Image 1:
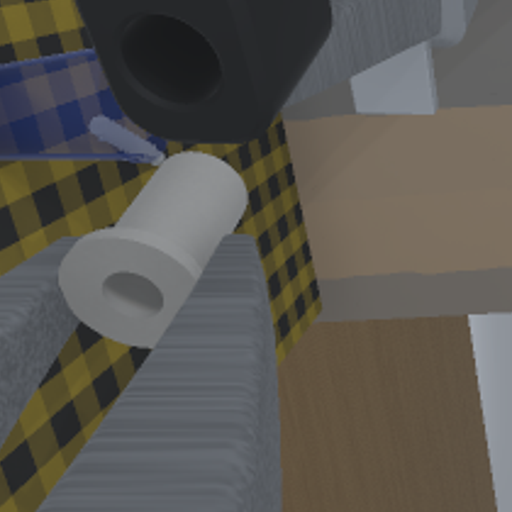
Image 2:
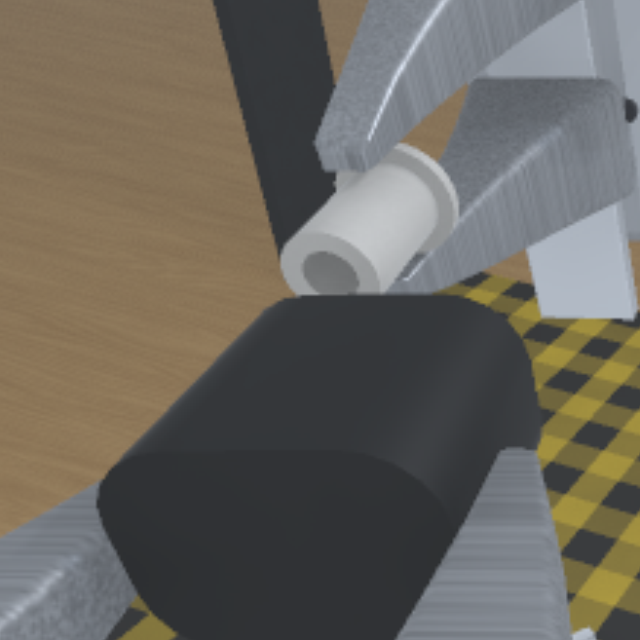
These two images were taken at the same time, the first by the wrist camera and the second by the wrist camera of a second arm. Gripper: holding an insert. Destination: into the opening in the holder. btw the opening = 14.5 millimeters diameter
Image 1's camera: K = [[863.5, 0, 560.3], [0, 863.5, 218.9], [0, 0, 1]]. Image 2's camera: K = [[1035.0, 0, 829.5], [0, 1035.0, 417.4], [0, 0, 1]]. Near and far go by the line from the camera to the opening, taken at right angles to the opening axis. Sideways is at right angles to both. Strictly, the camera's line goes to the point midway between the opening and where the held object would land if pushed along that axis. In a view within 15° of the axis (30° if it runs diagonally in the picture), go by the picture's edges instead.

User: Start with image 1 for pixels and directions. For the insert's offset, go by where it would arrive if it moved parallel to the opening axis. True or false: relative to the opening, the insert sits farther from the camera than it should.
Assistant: True

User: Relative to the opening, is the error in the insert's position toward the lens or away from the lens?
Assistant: Away from the lens

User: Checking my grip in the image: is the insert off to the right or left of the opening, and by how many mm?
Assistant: Right, 13.7 mm

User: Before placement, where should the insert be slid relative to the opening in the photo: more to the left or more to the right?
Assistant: It should be slid more to the left.

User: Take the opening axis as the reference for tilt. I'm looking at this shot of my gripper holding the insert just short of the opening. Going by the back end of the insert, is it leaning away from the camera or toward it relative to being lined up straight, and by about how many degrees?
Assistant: Toward the camera, 6°
